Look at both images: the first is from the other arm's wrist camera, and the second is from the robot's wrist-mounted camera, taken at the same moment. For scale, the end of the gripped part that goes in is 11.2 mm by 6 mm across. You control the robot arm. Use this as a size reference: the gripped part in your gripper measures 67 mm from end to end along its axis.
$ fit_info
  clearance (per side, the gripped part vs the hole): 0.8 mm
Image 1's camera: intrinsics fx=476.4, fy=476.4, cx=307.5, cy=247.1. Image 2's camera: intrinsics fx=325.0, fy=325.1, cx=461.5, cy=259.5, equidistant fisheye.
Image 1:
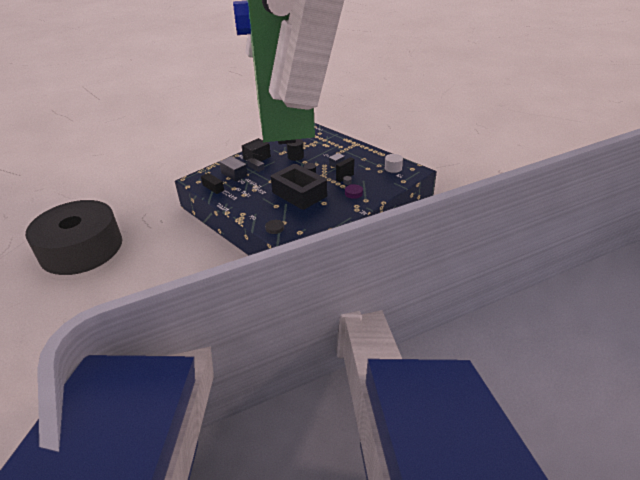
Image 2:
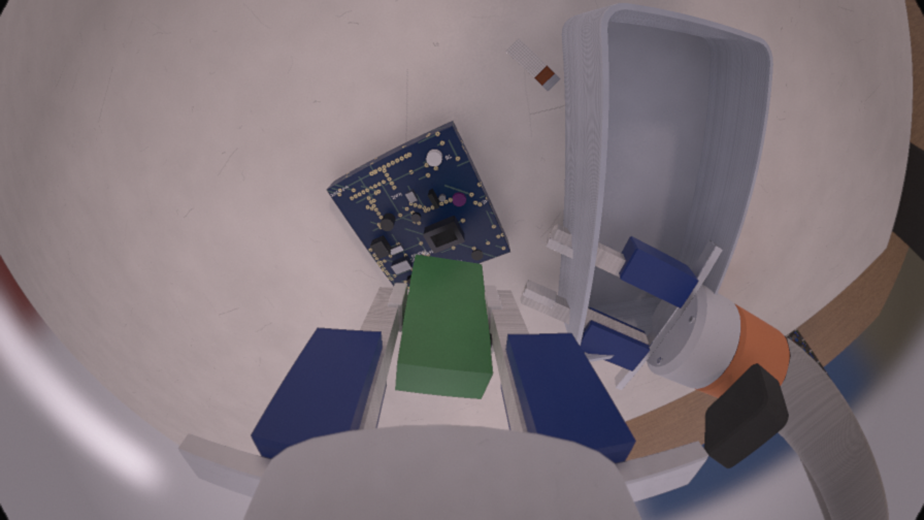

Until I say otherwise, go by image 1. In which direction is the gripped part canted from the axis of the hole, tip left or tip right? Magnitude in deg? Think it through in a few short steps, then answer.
Tip at [285, 136]
30 mm back along its center line: [279, 47]
If it were straight, that would be at [278, 47]
The difference has a component of 1.0 px right
At about 3.21 px/mm, that's 1.0 / 3.21 = 0.3 mm
Its tail end leans asin(0.3 / 30) = 1° that way, so its tip points left
Answer: left, 1°
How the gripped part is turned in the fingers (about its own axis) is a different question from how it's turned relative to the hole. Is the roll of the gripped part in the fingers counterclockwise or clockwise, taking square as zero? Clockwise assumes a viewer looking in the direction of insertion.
clockwise
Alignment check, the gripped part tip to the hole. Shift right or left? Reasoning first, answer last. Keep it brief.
Tip at [285, 136], hole at [298, 177]
Gap along the axis ≈ 18.4 mm
Pushed straight in, it lands at [289, 182]
Its miss has a component of 9.4 px left
Scale that way ≈ 2.65 px/mm
Offset = 9.4 / 2.65 = 3.5 mm
Answer: right
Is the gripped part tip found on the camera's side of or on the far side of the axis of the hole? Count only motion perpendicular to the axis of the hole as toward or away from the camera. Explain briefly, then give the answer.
Image 1: tip at [285, 136], hole at [298, 177]
Image 2: tip at [446, 265], hole at [443, 238]
Let g be the gap along the axis, d the offset away from image 1's camera, and s the offset to the right in image 1
s ≈ -3.6 mm
In image 1 it looks 14.4 mm out along the axis: 0.86 g + 0.5 d + 0.01 s = 14.4
In image 2 it looks 2.4 mm across the axis (right is positive): -0.99 d + 0.16 s = 2.4
Solving: g = 18.5 mm, d = -3.0 mm
Answer: camera's side
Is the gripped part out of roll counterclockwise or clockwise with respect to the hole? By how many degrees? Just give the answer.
clockwise, 35°
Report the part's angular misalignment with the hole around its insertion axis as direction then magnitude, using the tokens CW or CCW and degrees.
CW 35
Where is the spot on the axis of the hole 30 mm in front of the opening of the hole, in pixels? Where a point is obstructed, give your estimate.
[293, 100]
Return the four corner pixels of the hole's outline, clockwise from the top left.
[279, 175], [294, 168], [317, 179], [302, 187]
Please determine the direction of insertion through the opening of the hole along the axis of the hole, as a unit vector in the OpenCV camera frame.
[0.05, 0.78, 0.62]
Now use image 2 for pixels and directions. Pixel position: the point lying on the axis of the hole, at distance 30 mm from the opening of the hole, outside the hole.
[440, 273]
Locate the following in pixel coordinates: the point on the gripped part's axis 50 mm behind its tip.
[443, 345]
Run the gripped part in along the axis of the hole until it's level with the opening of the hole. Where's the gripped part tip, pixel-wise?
[447, 245]
